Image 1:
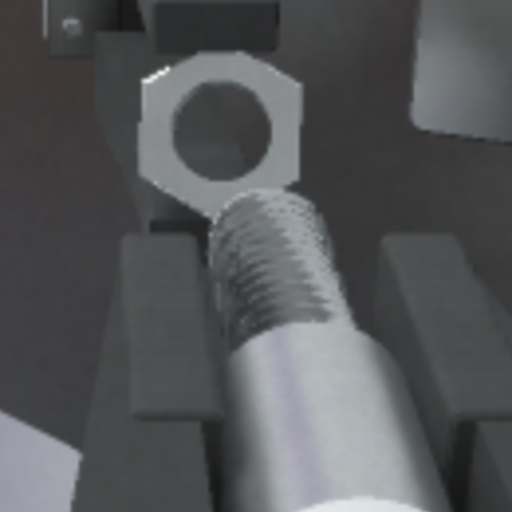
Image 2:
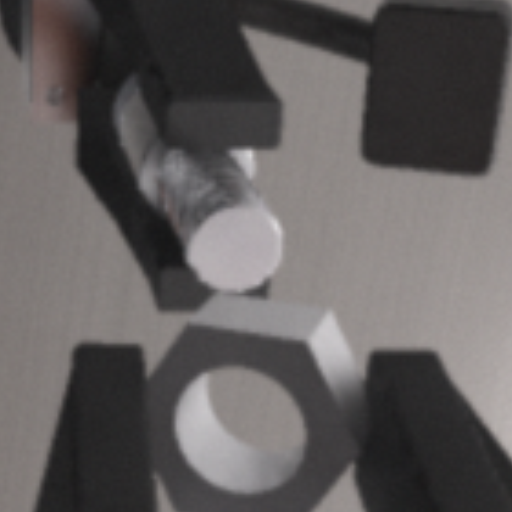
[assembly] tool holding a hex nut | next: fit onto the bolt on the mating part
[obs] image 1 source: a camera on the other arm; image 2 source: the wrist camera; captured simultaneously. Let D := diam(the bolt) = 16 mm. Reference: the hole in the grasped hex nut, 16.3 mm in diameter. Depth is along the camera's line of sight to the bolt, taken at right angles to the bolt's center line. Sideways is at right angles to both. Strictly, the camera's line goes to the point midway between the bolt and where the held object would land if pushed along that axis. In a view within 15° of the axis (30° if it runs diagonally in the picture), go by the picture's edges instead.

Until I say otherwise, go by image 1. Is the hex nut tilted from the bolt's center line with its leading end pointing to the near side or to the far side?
Near side

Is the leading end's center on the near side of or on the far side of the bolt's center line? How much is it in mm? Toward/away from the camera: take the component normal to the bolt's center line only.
Far side, 4.2 mm

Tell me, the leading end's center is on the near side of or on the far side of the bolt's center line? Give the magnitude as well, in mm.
Far side, 4.2 mm
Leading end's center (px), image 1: (220, 130)
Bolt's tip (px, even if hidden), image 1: (266, 239)
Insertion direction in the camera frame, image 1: [0.00, 0.38, -0.92]
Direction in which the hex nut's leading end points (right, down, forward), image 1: [-0.11, -0.08, -0.99]
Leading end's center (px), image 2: (266, 393)
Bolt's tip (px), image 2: (236, 249)
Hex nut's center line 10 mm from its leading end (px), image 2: (246, 420)
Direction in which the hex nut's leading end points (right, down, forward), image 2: [0.37, -0.23, 0.90]
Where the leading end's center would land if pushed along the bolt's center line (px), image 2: (206, 260)
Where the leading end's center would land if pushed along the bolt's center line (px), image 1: (250, 271)
